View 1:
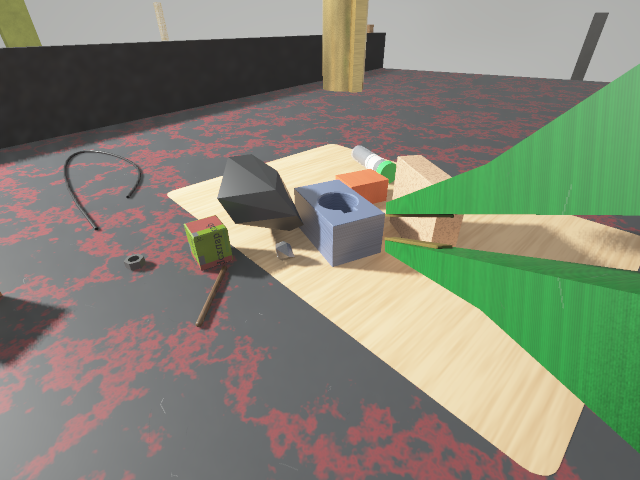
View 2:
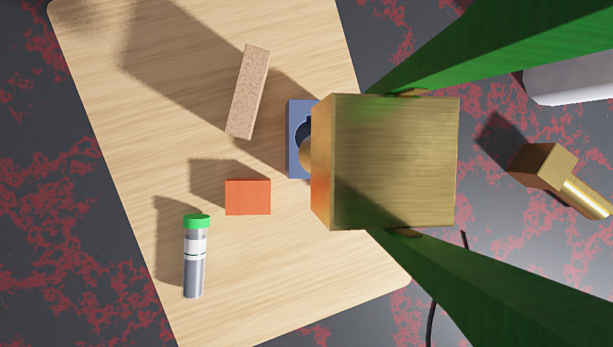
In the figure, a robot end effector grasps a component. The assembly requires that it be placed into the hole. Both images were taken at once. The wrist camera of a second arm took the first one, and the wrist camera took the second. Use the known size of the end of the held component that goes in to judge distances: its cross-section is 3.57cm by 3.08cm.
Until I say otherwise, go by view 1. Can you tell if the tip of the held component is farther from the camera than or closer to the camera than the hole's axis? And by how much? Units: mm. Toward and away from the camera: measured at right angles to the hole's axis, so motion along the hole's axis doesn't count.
18.0 mm farther

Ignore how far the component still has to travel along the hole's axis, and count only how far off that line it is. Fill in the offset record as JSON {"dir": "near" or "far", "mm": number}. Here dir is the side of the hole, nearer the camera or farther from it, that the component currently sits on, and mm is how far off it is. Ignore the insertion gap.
{"dir": "far", "mm": 18.0}

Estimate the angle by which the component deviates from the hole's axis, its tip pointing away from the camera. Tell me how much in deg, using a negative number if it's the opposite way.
0

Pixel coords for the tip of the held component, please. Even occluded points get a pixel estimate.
(343, 88)

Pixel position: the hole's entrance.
(337, 200)

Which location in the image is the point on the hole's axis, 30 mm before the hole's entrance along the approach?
(338, 166)

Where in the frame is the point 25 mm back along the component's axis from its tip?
(344, 50)

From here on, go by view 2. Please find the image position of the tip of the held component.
(319, 154)

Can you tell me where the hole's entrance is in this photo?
(311, 137)

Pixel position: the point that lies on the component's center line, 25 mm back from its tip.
(327, 155)

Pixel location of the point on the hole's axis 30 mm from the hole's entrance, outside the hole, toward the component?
(318, 136)

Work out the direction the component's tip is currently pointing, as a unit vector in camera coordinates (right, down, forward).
[-0.15, -0.08, 0.98]

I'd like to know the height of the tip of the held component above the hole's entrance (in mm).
85.4

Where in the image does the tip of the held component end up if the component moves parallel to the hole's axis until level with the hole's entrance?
(301, 152)

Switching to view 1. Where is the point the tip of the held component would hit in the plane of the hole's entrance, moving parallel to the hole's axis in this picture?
(339, 191)
